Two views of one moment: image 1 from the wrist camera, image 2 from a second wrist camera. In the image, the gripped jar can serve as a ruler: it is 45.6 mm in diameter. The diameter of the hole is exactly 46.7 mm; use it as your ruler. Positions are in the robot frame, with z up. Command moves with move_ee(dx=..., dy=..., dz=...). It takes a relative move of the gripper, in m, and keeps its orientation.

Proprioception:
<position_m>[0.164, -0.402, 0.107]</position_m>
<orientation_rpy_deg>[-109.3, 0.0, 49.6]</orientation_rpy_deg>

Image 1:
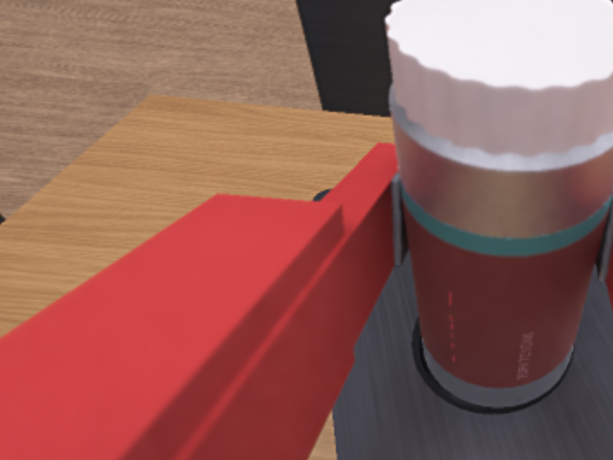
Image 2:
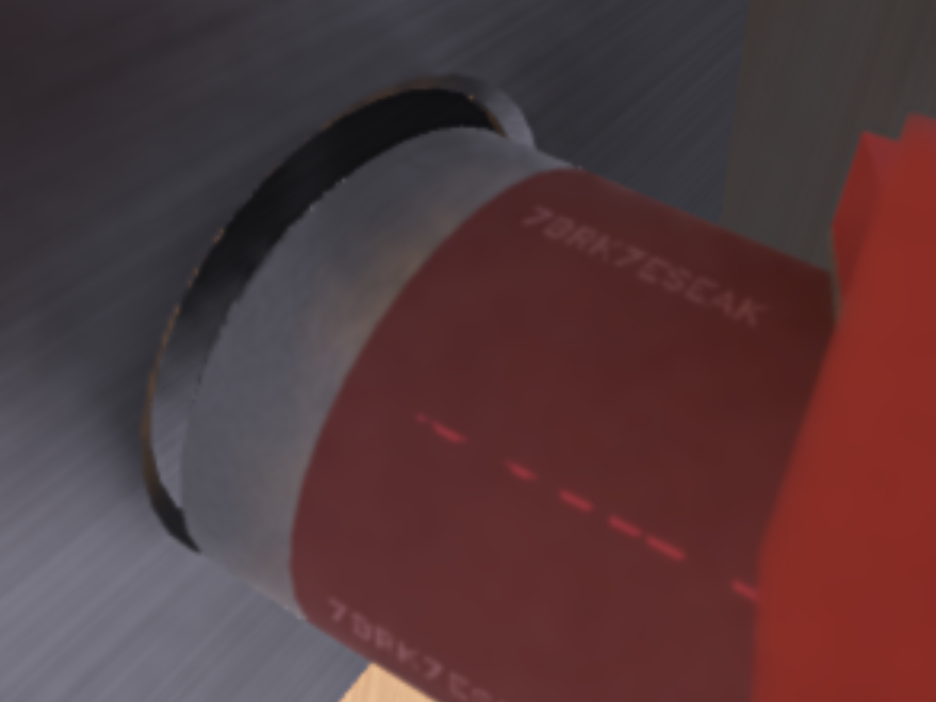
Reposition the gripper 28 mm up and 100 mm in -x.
move_ee(dx=-0.100, dy=0.000, dz=0.028)
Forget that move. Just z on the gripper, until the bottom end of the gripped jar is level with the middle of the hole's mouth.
move_ee(dx=0.000, dy=0.000, dz=-0.002)
